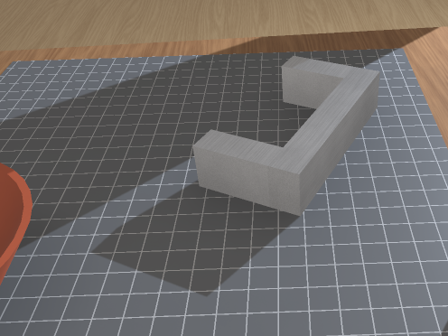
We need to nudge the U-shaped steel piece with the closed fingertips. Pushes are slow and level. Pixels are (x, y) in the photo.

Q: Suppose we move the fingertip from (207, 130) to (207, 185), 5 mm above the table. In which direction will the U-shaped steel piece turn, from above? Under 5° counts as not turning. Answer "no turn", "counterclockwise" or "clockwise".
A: counterclockwise
